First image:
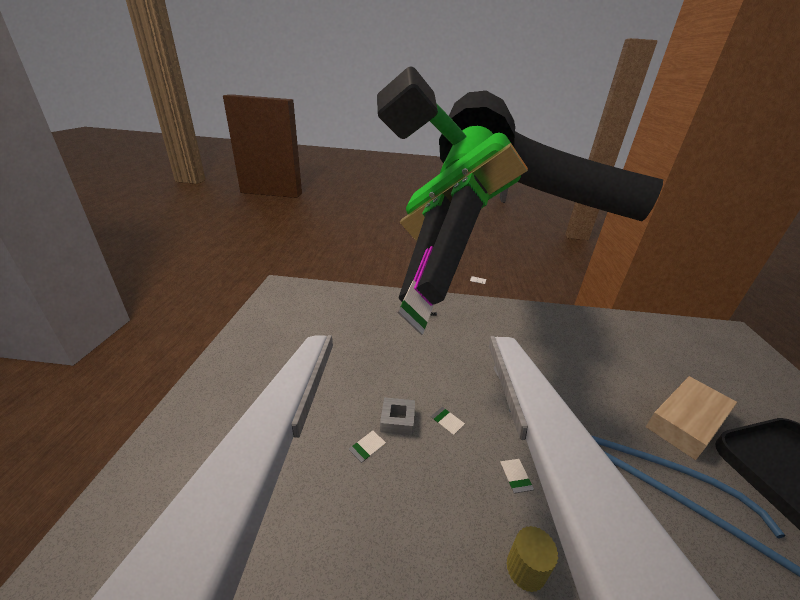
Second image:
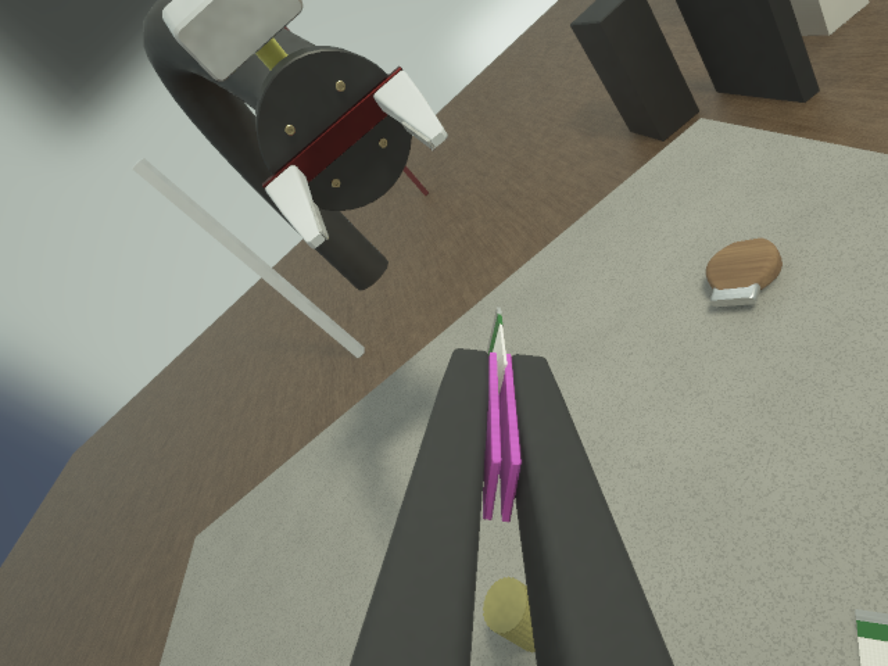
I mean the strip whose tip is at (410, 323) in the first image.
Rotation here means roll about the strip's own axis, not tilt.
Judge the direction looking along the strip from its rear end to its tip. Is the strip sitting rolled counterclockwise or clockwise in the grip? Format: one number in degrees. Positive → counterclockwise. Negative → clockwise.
-5
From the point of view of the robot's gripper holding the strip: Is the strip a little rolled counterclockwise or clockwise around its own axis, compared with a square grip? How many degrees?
Clockwise, 5°
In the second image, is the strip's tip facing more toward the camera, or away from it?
Away
